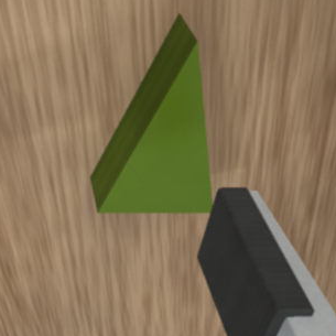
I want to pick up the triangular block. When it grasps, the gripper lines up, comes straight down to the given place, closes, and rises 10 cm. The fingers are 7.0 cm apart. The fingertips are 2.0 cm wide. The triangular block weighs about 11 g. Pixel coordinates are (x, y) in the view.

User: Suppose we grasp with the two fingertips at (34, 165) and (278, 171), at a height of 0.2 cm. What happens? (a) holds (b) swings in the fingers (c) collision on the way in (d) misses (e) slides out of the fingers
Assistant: a
